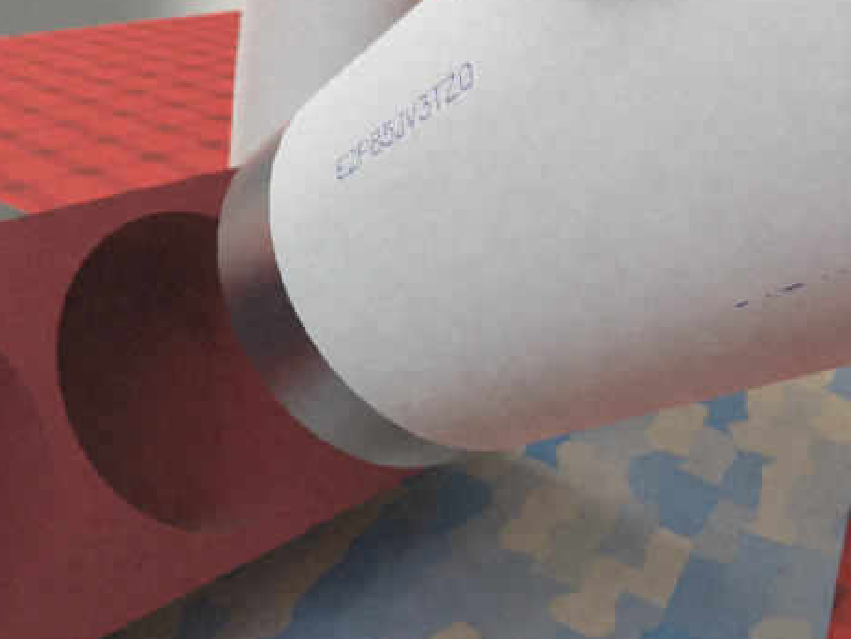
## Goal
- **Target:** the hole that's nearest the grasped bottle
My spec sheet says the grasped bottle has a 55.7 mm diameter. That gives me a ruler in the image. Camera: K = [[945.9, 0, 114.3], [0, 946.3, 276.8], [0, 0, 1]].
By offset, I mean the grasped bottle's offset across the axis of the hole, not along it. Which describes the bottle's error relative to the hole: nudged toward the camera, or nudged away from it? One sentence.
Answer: It's nudged away from the camera.

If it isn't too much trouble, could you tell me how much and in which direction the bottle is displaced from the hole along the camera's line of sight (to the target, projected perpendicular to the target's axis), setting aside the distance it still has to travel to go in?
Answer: 4.3 mm away from the camera

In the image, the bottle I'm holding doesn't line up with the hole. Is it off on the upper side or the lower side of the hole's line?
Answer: upper

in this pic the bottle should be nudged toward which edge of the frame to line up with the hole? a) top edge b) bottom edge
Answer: b

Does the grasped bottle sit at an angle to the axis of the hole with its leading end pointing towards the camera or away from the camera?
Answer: Away

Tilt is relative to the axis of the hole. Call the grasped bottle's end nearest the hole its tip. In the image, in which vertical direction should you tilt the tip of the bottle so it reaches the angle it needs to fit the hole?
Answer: Up

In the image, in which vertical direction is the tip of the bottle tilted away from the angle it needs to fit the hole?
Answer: Down

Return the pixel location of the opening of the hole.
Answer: (203, 365)

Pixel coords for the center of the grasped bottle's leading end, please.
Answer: (371, 287)

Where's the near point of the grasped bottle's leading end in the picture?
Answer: (239, 332)

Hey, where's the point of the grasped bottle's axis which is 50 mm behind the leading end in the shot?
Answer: (657, 136)

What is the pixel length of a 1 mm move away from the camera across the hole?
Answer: 4.3

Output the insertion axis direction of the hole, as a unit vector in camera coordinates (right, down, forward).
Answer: [-0.47, 0.25, 0.85]

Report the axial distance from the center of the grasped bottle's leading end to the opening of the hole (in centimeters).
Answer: 4.28 cm

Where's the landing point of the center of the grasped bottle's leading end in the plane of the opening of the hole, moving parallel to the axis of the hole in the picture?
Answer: (215, 342)

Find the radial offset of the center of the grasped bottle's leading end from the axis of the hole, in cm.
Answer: 0.54 cm
